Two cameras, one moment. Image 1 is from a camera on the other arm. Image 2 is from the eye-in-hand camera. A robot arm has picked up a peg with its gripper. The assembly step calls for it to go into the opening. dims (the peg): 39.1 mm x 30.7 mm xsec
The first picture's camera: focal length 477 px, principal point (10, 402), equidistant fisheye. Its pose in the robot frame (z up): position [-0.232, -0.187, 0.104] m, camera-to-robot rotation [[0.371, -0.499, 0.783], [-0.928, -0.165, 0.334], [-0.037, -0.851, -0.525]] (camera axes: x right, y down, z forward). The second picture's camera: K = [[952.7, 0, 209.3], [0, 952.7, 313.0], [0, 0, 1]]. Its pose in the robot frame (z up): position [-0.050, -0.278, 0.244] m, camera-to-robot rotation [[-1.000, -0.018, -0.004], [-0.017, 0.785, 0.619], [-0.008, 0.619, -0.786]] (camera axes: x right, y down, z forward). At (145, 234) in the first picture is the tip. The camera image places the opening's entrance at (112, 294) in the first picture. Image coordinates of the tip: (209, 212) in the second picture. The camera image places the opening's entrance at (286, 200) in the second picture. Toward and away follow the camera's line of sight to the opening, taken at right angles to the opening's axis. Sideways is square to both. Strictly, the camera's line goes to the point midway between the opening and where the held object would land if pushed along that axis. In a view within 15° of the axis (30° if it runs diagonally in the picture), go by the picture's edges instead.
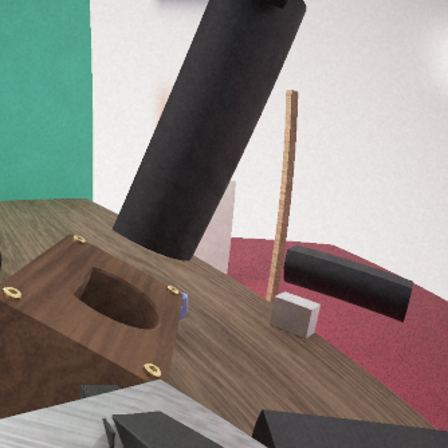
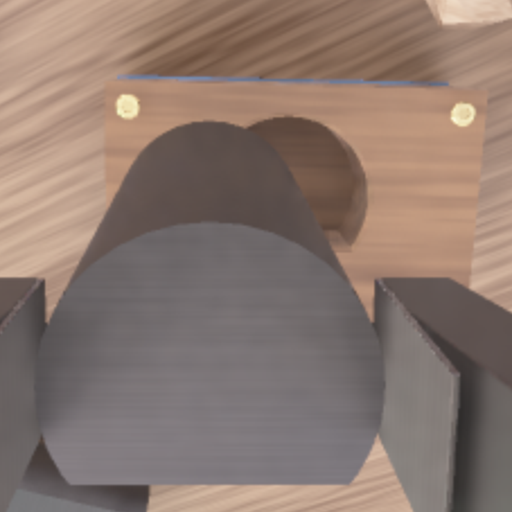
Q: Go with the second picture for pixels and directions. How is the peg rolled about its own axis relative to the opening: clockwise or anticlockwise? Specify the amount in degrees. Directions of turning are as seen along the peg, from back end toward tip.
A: anticlockwise, 1°

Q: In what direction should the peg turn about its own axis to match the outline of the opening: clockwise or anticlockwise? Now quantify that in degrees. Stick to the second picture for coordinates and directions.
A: clockwise, 1°

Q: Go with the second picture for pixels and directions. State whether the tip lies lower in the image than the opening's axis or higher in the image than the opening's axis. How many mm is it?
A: higher, 0.5 mm

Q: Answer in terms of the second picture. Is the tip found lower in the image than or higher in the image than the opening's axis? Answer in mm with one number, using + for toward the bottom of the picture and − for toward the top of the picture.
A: -0.5

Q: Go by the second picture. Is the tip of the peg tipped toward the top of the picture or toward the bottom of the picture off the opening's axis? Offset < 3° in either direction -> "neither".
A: neither
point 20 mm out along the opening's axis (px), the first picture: (137, 247)
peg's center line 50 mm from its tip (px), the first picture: (199, 115)
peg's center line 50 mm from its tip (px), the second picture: (209, 269)
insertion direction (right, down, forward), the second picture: [0.00, -0.26, 0.97]
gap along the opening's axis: 21.2 mm
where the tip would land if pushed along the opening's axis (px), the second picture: (209, 198)
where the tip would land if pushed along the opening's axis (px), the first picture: (121, 280)

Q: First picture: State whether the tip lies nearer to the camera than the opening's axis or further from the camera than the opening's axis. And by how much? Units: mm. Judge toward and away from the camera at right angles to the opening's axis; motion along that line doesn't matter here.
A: further, 18.5 mm

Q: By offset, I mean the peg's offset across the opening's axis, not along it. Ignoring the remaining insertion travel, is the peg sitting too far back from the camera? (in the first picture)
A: Yes.
